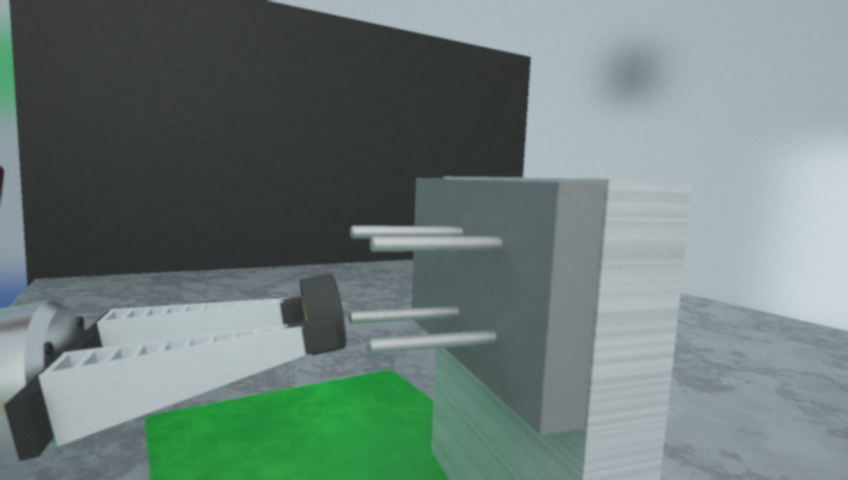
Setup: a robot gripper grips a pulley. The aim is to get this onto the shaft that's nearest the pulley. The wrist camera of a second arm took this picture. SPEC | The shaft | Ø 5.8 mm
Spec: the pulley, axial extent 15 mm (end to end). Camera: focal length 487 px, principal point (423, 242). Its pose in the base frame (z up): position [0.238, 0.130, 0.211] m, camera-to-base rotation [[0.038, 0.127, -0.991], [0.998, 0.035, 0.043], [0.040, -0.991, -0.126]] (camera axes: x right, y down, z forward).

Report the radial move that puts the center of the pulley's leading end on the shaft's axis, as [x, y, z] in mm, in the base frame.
[0.4, 0.1, -3.6]

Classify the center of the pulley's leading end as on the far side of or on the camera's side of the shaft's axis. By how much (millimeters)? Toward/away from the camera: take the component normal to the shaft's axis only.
Unclear from this view: somewhere between 4.0 mm to the camera's side and 7.0 mm to the far side. I'd look again from closer, or from another side.

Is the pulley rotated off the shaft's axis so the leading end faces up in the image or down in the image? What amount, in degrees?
up, 8°

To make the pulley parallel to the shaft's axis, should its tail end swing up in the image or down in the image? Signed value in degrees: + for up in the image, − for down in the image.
8

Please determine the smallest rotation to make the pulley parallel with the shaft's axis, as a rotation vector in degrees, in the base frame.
[-8, -3, 1]

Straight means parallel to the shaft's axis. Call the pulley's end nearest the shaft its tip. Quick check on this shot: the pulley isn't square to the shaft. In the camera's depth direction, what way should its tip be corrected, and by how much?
Away from the camera, 3°

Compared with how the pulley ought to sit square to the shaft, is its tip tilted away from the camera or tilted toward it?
Toward it

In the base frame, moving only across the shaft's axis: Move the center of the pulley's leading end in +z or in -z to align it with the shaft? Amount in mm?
-z, 3.6 mm

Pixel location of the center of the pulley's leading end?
(338, 310)

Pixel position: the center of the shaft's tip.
(349, 317)

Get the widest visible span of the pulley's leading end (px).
76 px

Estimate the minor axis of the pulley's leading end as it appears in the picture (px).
8 px

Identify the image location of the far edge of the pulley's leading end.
(334, 310)

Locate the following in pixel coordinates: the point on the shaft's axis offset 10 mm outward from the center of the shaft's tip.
(328, 318)

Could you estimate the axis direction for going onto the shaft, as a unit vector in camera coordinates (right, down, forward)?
[0.94, 0.00, 0.33]

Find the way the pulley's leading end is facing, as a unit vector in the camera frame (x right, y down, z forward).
[0.94, -0.15, 0.30]

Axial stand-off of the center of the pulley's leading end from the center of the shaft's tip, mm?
5.1 mm

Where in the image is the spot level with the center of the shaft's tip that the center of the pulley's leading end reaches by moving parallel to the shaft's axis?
(349, 310)

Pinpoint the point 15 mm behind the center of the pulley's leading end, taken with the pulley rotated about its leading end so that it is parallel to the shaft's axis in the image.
(306, 312)
